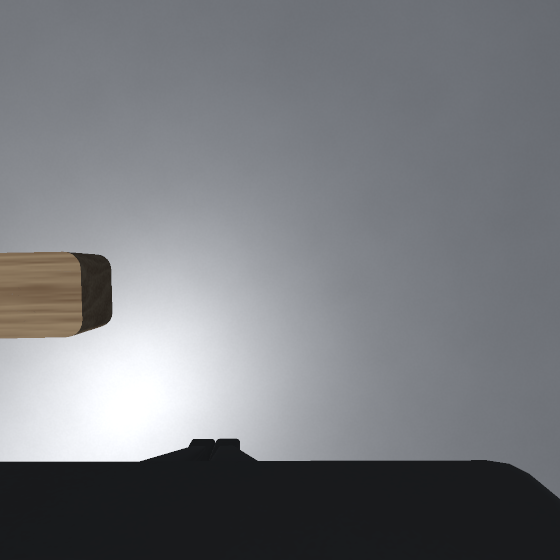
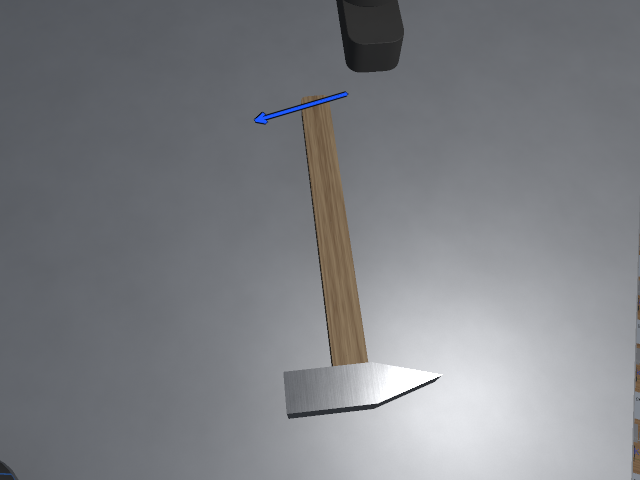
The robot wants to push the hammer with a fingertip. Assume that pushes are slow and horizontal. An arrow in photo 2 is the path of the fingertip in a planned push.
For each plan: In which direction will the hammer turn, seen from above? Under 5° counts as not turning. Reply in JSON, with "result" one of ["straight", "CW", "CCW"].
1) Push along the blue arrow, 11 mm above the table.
{"result": "CCW"}
